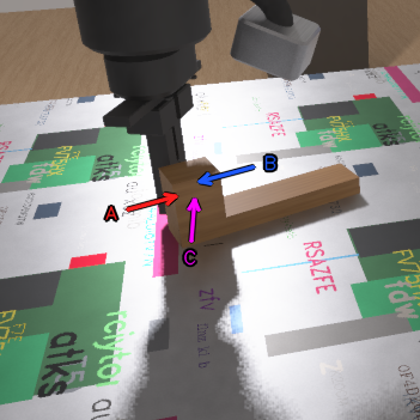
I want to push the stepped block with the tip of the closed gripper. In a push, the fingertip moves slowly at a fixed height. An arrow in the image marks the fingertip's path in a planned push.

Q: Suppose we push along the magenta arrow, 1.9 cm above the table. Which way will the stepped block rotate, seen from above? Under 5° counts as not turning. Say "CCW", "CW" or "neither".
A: CW
